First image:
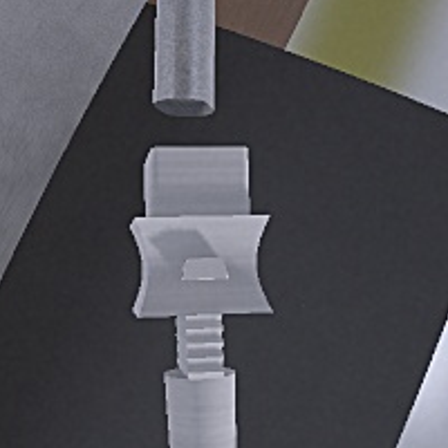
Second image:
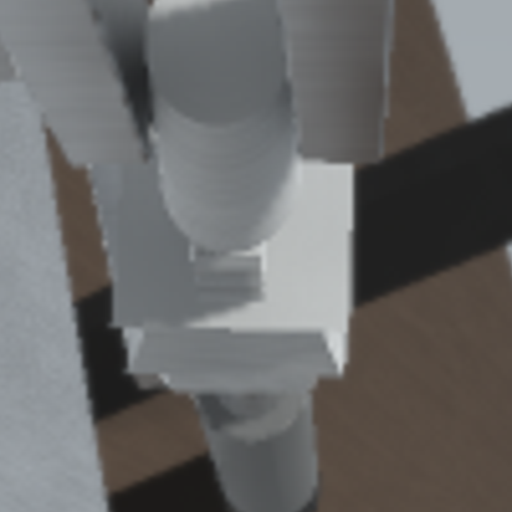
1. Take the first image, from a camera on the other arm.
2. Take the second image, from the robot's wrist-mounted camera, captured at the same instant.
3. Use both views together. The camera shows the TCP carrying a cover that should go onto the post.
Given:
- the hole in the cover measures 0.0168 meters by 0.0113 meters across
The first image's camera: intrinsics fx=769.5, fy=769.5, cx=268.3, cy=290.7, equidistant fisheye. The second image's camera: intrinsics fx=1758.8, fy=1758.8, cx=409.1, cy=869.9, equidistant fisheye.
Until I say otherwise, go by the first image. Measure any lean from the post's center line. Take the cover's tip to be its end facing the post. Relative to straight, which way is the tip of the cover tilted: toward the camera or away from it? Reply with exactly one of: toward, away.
toward
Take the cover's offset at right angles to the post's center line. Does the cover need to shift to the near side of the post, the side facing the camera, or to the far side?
near
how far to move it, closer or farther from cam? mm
closer, 4.0 mm
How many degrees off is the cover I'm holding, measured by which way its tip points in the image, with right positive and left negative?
-2°
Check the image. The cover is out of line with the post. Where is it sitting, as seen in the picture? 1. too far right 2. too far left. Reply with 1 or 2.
1
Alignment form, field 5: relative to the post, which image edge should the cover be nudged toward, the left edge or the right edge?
Left edge
